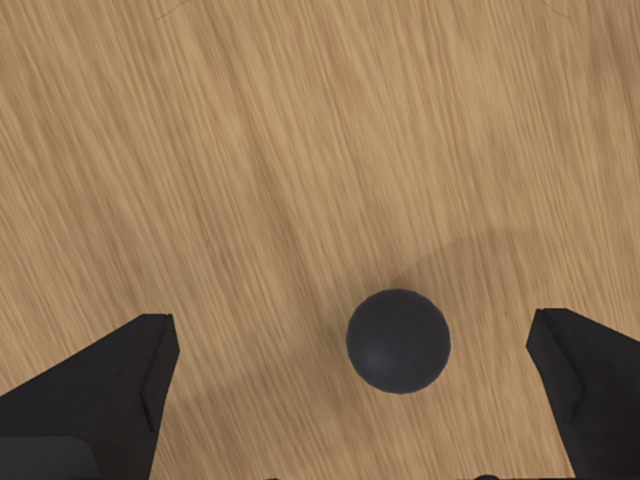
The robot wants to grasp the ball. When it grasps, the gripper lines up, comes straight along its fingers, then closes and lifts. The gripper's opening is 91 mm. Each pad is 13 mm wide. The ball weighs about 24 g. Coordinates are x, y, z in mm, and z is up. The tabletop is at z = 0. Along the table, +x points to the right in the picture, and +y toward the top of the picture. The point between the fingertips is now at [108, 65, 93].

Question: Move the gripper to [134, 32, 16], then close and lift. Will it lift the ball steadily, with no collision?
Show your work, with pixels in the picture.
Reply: Open fingertips: [290, 332] and [506, 329]
Their height above the table: 16 mm
Way in: clear.
The fingers overlap it by 27 mm from their tips.
Width at the pads: 42 mm
Once gripped, the pads press on it head-on.
Weight: about 24 g
Center of mass: [397, 340]
The pads can hold that.
Answer: Yes
